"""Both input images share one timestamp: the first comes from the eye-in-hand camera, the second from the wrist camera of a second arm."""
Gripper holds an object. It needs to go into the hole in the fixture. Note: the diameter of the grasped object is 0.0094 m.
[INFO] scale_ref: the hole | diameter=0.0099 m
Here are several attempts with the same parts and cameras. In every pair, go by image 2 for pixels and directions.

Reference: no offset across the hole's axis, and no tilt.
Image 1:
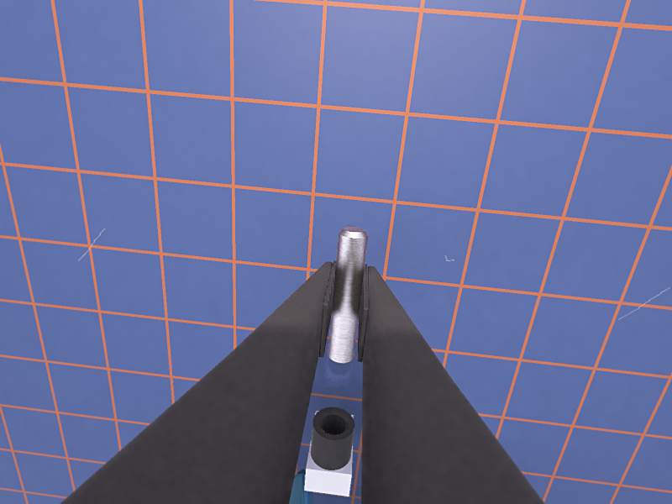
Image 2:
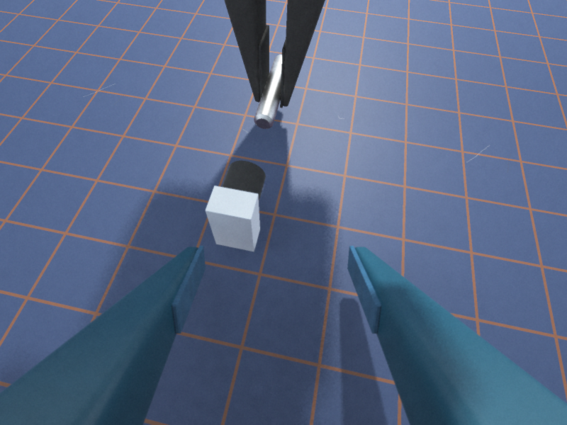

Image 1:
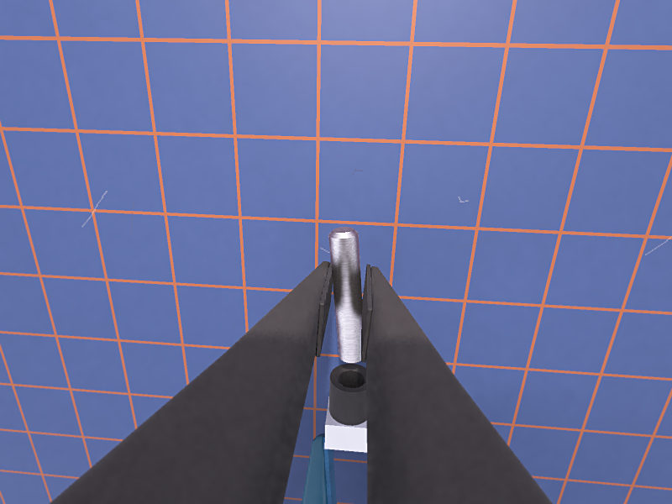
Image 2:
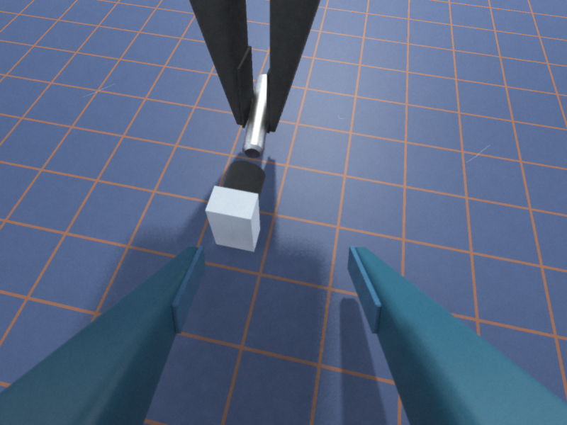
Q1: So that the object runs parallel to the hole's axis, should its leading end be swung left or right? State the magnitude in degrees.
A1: left, 6.0 degrees
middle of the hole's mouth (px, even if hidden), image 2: (247, 172)
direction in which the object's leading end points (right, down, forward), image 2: [-0.10, 0.86, -0.49]

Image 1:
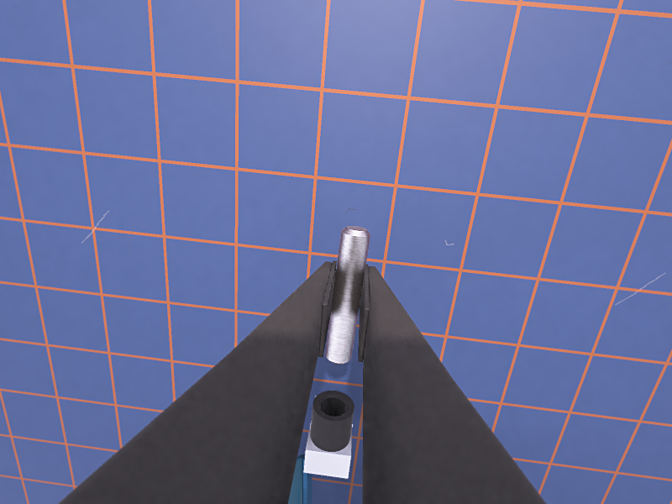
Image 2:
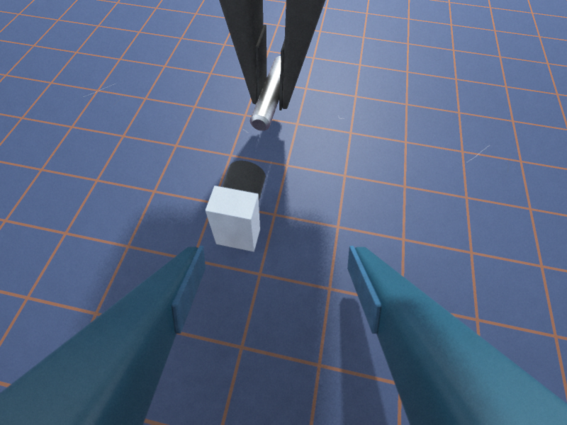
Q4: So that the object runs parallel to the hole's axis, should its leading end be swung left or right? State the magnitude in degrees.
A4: right, 2.0 degrees
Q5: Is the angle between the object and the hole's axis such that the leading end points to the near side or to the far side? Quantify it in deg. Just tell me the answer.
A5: near side, 1.4 degrees
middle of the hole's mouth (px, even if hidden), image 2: (247, 172)
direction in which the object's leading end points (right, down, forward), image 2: [-0.23, 0.82, -0.52]
